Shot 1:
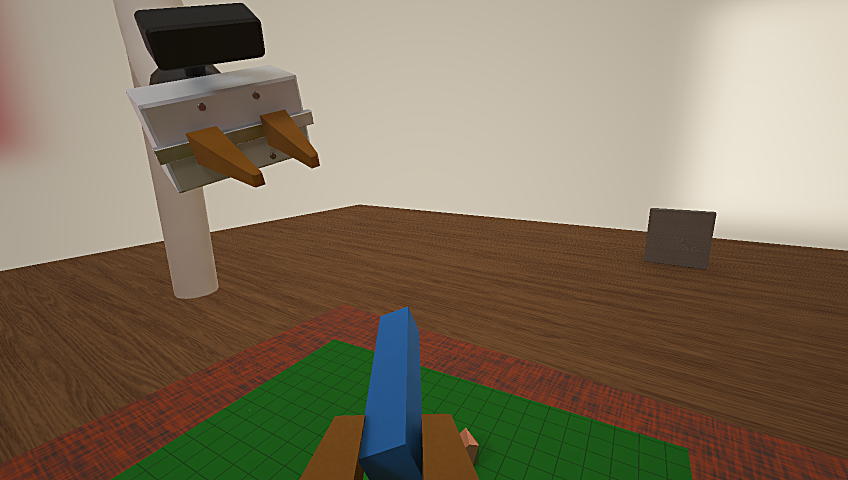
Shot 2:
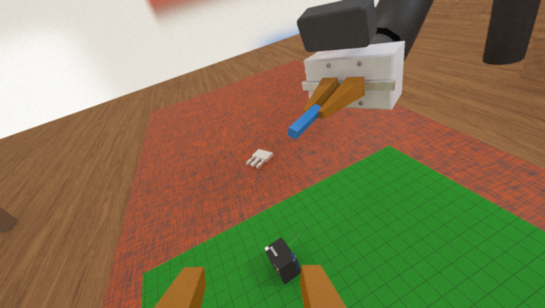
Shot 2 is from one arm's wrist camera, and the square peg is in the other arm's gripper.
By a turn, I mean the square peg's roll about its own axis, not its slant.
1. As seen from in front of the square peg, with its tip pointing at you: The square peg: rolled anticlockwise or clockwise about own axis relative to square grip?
clockwise

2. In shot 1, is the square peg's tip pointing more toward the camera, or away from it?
away

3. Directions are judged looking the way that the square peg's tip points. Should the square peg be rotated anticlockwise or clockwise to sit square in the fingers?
clockwise
